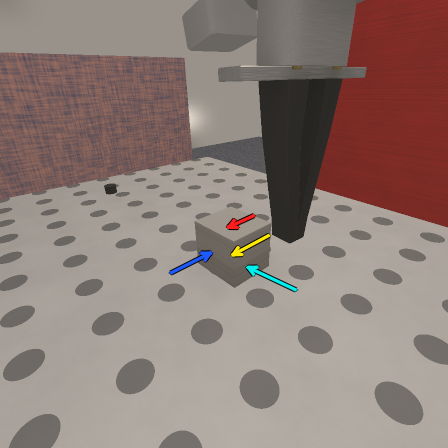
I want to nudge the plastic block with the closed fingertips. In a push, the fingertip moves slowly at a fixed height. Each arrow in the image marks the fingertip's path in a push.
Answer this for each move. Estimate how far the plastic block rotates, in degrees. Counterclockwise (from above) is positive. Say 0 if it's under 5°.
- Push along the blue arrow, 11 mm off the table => -25
